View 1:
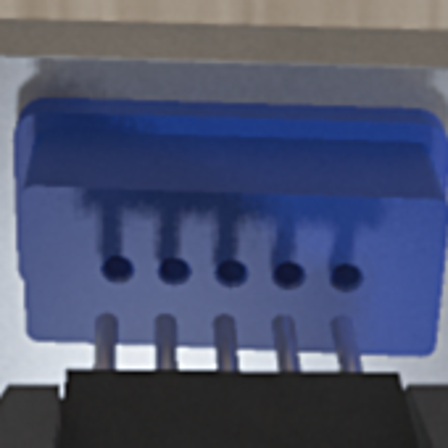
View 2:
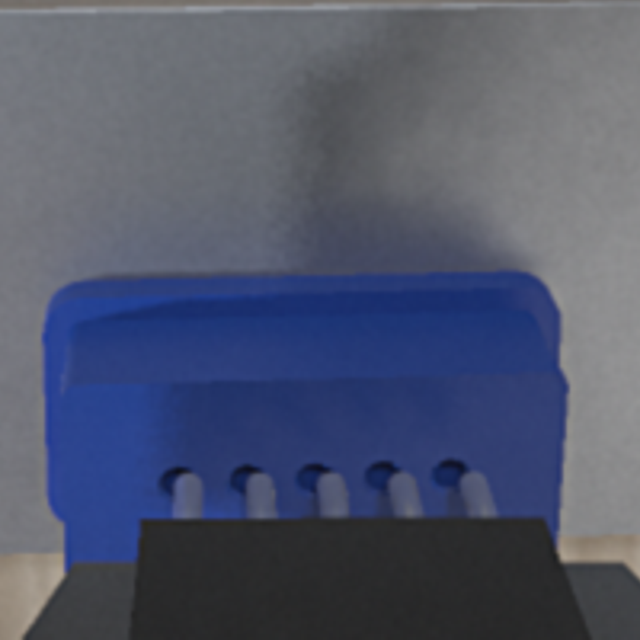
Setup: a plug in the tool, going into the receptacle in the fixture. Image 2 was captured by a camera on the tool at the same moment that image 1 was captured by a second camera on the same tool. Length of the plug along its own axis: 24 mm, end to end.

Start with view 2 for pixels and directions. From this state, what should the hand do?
Tilt the plug's rear end 3° away from the viewer, pivoting on its leading end. Shift the plug 1.1 mm to the left and 2.1 mm away from the viewer. Then guide it straight in.
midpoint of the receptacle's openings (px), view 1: [231, 273]
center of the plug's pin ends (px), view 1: [224, 322]
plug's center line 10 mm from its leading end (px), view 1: [232, 424]
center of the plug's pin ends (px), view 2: [331, 485]
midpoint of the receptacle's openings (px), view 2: [315, 480]
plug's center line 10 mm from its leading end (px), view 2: [345, 584]
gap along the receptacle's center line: 3.4 mm
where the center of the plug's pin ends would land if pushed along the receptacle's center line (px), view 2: [325, 453]
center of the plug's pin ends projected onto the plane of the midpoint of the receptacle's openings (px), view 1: [222, 293]
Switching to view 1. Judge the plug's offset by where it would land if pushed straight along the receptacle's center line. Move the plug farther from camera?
No
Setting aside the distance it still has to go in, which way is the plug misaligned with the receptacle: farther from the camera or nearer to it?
Farther
